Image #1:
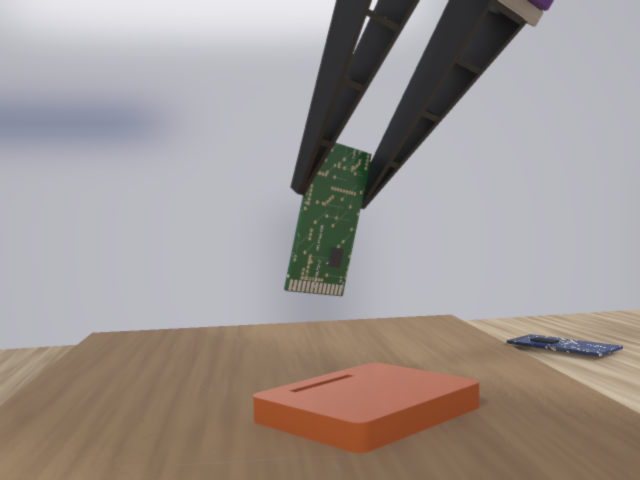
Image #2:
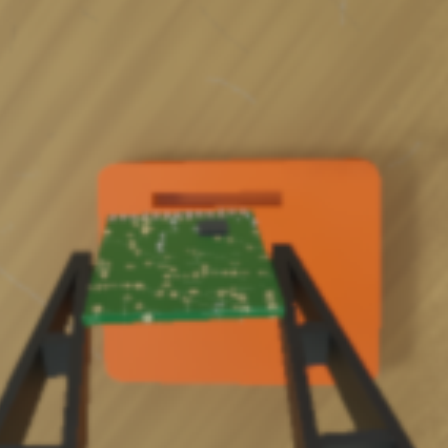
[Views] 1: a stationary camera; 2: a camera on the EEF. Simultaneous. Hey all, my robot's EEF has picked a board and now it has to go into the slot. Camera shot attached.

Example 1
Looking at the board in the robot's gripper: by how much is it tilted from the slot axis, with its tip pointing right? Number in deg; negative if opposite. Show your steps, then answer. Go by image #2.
Tip at (180, 215)
50 mm back along its center line: (184, 312)
If it were straight, that would be at (116, 260)
The difference has a component of 65.7 px right
At about 7.22 px/mm, that's 65.7 / 7.22 = 9.1 mm
Its back end leans asin(9.1 / 50) = 10° that way, so its tip points left
Final answer: -10

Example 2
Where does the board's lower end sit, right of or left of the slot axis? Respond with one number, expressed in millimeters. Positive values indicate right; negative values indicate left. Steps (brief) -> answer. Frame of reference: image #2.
Tip at (180, 215), slot at (216, 199)
Gap along the axis ≈ 31.5 mm
Pushed straight in, it lands at (204, 198)
Its miss has a component of 11.1 px left
Scale that way ≈ 4.52 px/mm
Offset = 11.1 / 4.52 = 2.5 mm
Final answer: -2.5

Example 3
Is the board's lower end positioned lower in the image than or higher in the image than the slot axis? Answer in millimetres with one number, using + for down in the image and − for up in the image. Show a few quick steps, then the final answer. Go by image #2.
Tip at (180, 215), slot at (216, 199)
Gap along the axis ≈ 31.5 mm
Pushed straight in, it lands at (204, 198)
Its miss has a component of 0.7 px up in the image
Scale that way ≈ 4.54 px/mm
Offset = 0.7 / 4.54 = 0.2 mm
Final answer: -0.2

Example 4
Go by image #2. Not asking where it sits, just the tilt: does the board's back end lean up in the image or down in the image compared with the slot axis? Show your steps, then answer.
Tip at (180, 215)
50 mm back along its center line: (184, 312)
If it were straight, that would be at (116, 260)
The difference has a component of 52.4 px down in the image
At about 7.22 px/mm, that's 52.4 / 7.22 = 7.3 mm
Its back end leans asin(7.3 / 50) = 8° that way, so its tip points up in the image
Final answer: down
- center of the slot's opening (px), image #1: (322, 383)
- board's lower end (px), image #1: (314, 293)
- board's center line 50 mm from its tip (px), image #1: (343, 150)
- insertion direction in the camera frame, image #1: [0.03, 1.00, 0.05]
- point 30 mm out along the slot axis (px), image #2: (194, 216)
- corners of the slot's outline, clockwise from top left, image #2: (150, 192), (281, 191), (282, 206), (151, 208)
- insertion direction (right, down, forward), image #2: [0.17, -0.12, 0.98]
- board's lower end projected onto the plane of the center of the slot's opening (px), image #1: (317, 384)
